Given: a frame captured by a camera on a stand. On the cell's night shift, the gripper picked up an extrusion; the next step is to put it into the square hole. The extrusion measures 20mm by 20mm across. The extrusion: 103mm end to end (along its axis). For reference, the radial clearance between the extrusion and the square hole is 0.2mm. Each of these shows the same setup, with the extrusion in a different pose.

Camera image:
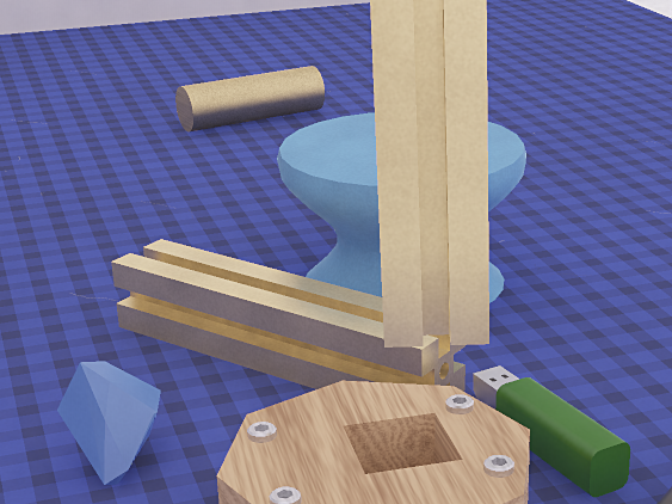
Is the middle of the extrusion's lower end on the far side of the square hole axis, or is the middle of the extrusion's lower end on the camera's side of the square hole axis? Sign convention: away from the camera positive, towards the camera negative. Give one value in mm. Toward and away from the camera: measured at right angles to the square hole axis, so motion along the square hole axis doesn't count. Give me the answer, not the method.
-2.0

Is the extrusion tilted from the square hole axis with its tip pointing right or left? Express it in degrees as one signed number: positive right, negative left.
1
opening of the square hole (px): [401, 442]
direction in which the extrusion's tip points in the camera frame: [0.03, 0.92, 0.39]

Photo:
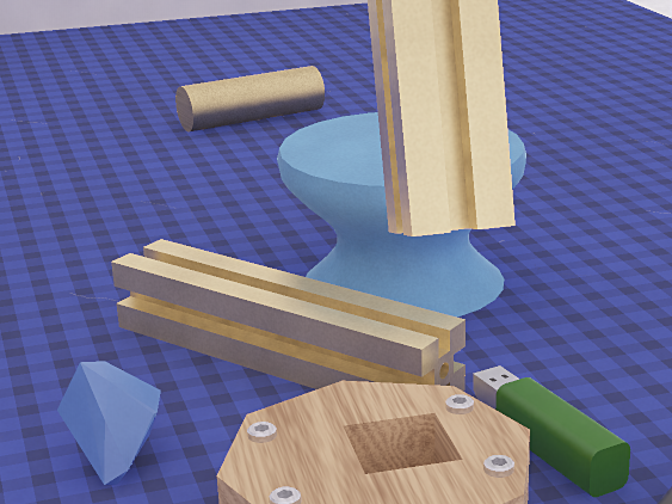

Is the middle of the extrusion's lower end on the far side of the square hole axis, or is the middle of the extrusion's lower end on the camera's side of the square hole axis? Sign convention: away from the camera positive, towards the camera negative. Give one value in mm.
3.1

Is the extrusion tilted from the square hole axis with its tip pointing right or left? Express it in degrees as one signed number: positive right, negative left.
5
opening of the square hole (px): [401, 442]
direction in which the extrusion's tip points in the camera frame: [0.09, 0.98, 0.16]

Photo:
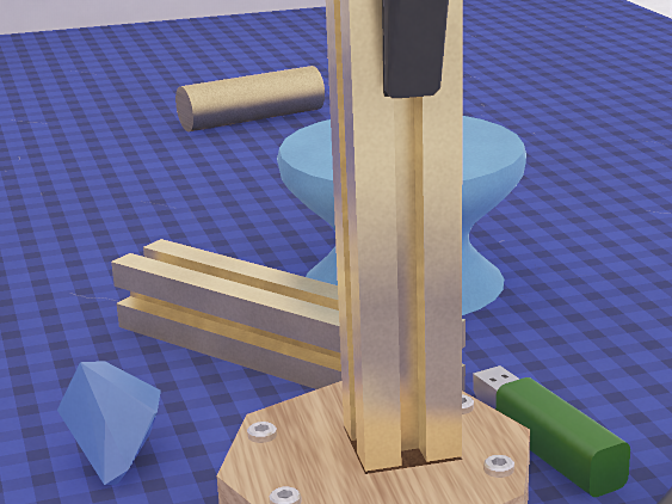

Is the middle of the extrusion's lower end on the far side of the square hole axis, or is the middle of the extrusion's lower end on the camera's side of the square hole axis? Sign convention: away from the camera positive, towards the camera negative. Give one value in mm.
0.0

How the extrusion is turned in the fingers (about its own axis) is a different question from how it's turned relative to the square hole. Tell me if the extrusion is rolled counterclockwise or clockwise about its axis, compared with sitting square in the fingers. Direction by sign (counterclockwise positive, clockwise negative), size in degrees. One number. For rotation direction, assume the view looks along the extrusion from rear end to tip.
0

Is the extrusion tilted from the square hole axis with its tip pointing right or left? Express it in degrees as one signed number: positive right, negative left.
0
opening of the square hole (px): [401, 442]
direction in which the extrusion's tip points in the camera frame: [0.02, 0.89, 0.45]

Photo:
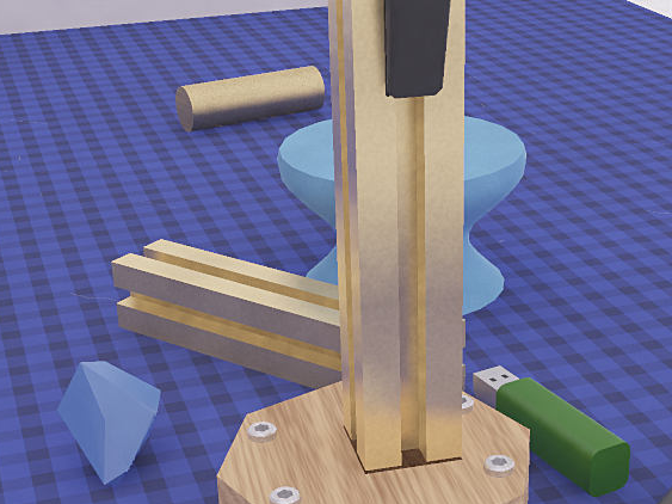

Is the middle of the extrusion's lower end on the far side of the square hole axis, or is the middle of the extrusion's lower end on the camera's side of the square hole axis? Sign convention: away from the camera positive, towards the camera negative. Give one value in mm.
0.0

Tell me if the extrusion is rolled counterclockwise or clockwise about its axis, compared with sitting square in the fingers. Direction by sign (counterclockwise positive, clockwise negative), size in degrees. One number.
0

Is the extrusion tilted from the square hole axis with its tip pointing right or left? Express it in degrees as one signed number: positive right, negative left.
0
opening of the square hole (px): [401, 442]
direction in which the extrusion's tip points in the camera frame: [0.01, 0.89, 0.45]

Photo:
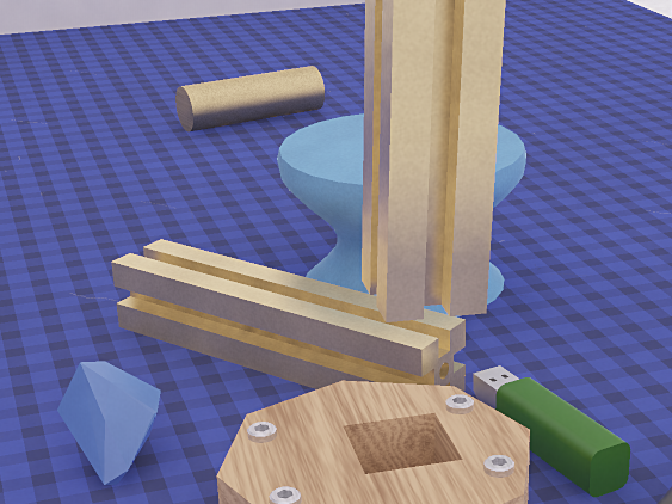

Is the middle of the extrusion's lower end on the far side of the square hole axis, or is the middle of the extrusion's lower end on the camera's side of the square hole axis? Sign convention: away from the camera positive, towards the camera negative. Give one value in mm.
1.2

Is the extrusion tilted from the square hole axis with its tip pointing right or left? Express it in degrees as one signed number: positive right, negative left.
-2
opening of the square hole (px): [401, 442]
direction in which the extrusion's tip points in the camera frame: [-0.03, 0.89, 0.46]

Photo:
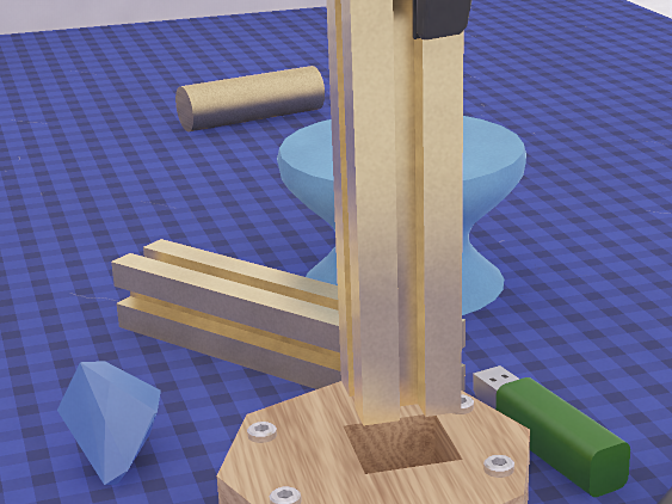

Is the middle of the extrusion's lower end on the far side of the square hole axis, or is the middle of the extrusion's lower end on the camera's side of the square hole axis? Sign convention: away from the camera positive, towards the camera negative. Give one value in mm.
0.0

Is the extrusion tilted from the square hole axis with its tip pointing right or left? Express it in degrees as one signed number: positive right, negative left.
0
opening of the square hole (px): [401, 442]
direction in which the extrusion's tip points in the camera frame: [0.01, 0.89, 0.45]

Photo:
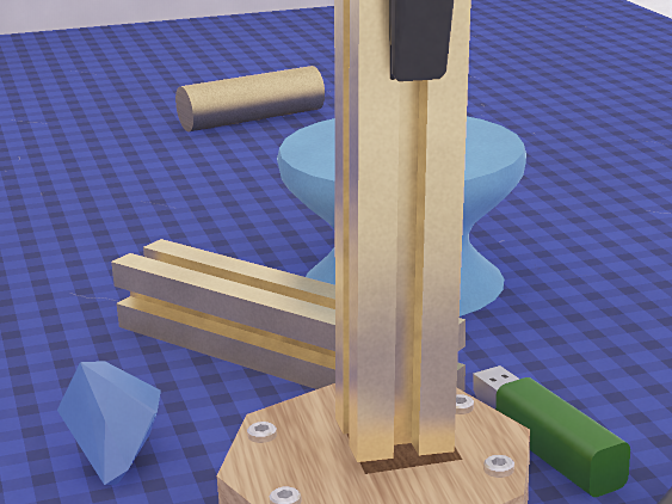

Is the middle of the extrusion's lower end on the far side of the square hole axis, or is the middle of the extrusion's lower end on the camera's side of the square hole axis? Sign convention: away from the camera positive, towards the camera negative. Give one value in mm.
-1.6

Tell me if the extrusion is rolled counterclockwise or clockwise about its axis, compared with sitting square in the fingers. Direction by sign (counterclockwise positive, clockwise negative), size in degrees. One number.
0

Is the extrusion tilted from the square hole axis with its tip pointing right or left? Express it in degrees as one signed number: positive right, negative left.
-2
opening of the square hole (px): [401, 442]
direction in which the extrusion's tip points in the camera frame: [-0.02, 0.92, 0.40]

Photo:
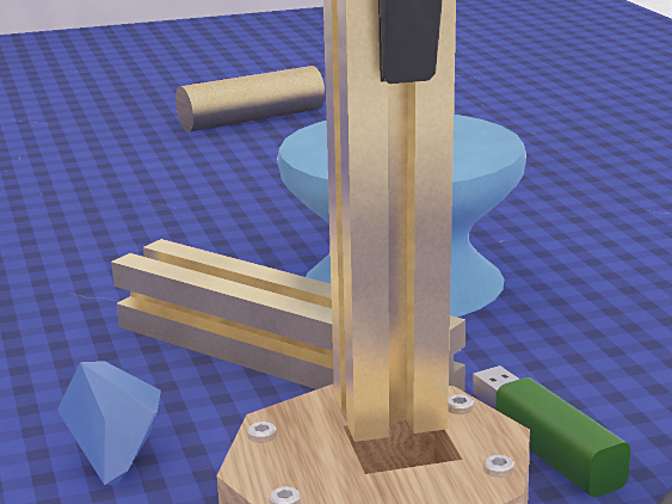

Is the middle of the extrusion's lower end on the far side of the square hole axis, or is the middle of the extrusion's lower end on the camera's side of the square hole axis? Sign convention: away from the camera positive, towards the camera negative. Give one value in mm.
11.0

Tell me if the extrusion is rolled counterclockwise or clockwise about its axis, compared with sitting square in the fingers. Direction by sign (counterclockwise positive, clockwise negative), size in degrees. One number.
-1

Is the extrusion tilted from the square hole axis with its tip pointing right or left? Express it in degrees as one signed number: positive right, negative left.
-1
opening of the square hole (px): [401, 442]
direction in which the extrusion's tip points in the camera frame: [0.00, 0.88, 0.48]
